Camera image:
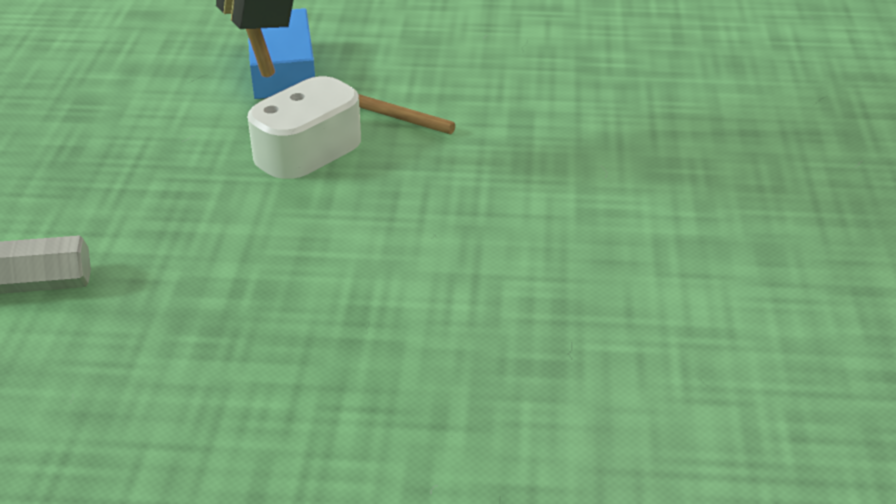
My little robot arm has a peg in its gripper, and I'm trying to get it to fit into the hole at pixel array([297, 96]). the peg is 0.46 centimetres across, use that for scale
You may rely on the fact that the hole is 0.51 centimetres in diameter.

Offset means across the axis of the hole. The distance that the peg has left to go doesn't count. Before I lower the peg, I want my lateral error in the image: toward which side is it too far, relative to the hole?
The left.

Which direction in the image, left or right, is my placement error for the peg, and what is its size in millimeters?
Left, 8.5 mm

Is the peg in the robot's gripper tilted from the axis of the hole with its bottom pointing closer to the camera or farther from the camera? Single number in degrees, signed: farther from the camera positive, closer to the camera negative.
5

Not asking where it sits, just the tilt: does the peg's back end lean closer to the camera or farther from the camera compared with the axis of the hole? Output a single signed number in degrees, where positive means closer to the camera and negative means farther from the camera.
5

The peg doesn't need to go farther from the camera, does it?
Yes, it does.

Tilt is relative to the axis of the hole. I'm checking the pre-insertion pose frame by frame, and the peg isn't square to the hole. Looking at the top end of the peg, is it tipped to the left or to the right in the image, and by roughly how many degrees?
To the left, about 10°

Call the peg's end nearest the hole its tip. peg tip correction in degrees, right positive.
-10
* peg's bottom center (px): (268, 73)
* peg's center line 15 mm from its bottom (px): (255, 35)
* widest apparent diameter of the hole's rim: 15 px
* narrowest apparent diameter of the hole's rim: 8 px
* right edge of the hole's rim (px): (304, 96)
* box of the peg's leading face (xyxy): [261, 69, 275, 78]
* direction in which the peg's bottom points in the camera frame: [0.16, 0.69, 0.70]
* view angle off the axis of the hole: 59°
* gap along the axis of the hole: 14.3 mm
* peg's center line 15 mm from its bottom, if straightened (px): (263, 32)
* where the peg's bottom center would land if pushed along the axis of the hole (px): (272, 111)
